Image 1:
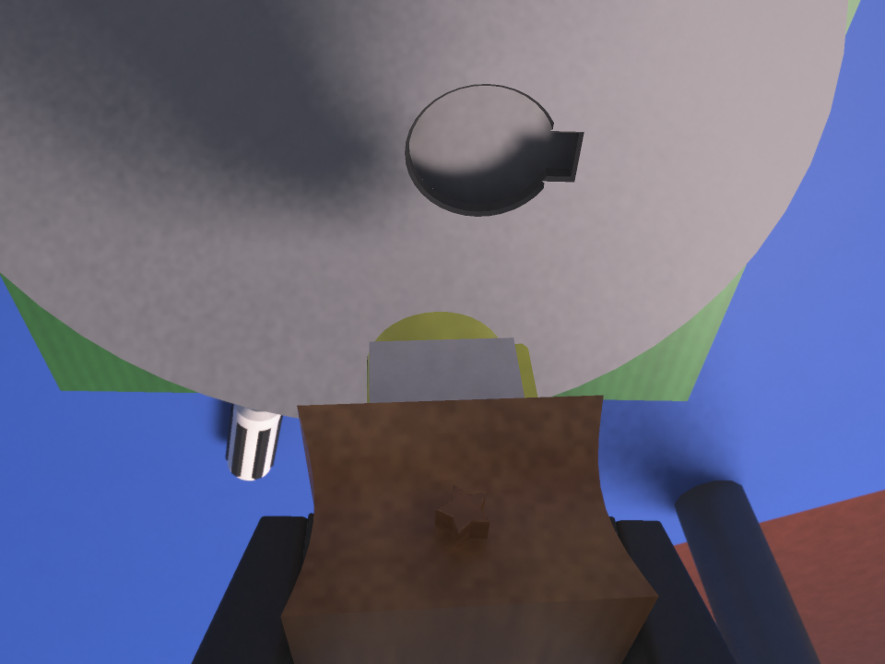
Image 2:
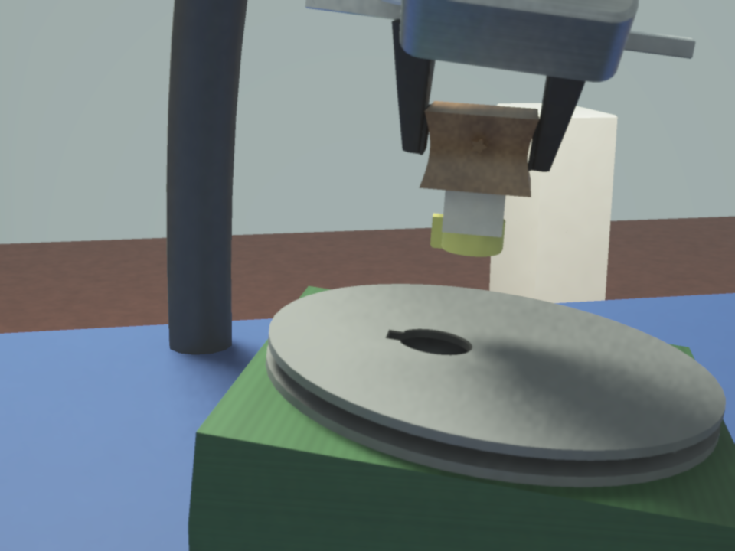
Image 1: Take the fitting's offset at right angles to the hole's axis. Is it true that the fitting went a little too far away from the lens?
Yes
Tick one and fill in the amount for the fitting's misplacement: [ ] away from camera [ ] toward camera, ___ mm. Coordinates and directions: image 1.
Away from camera, 17.1 mm
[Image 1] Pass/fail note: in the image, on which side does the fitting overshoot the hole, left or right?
Left
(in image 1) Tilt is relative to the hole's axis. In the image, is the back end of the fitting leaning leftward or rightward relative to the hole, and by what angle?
Rightward, 4°
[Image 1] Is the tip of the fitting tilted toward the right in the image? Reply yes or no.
no
